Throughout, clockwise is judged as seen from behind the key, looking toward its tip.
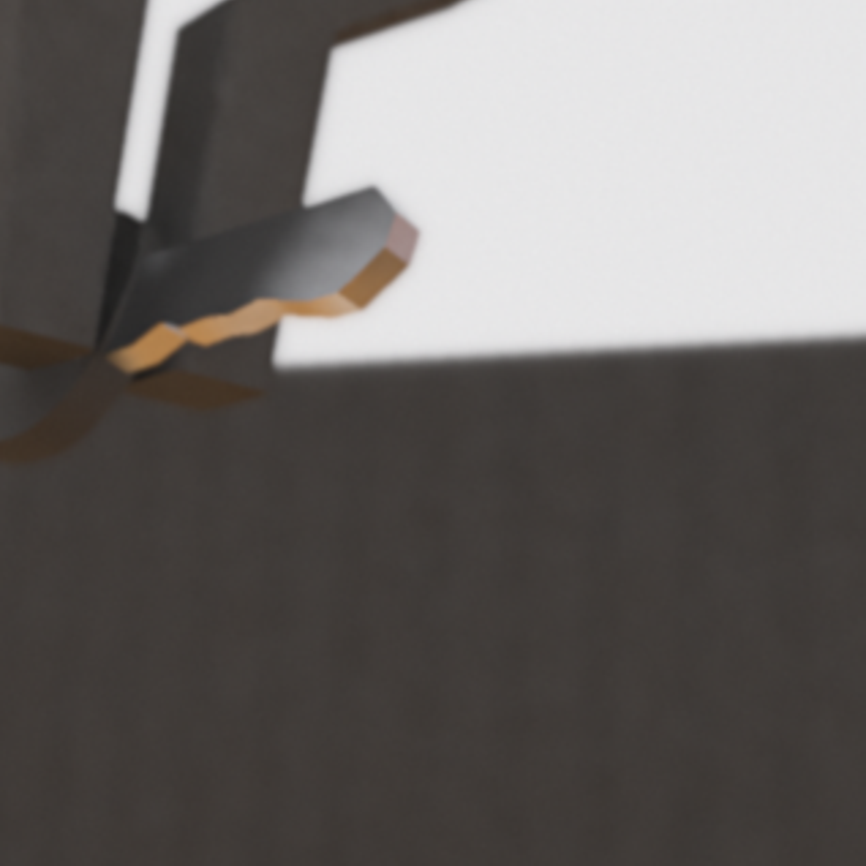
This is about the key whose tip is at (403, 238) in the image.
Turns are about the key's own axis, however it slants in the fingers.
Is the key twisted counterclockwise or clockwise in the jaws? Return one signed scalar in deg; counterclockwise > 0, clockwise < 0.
15

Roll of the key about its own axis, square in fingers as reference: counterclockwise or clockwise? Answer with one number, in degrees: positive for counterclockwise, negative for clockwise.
15
